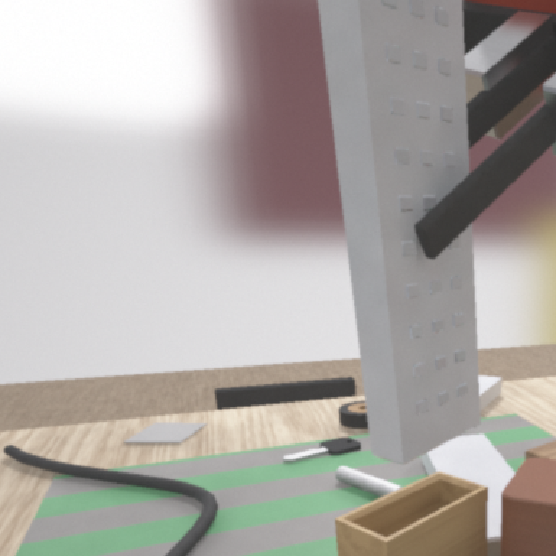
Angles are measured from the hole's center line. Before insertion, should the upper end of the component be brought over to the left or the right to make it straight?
right

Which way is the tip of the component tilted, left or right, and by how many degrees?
Right, 3 degrees

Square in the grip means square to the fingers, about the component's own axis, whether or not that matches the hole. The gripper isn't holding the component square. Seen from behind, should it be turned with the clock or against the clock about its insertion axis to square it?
It should be turned with the clock.

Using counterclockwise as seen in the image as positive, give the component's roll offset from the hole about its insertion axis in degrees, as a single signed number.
2

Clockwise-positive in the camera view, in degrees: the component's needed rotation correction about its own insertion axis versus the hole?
2°

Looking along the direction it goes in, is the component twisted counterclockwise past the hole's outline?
Yes.

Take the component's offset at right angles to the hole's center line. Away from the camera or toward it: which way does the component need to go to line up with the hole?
toward

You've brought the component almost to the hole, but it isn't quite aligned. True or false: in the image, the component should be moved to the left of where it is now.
True
